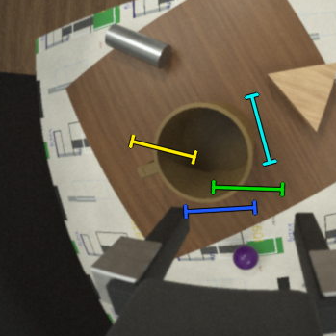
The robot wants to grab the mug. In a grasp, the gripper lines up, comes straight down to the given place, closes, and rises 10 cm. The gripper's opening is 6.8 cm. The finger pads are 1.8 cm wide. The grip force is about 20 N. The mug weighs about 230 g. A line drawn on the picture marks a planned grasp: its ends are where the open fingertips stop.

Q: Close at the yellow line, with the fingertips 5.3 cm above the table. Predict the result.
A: It's held firmly, and lifts cleanly.
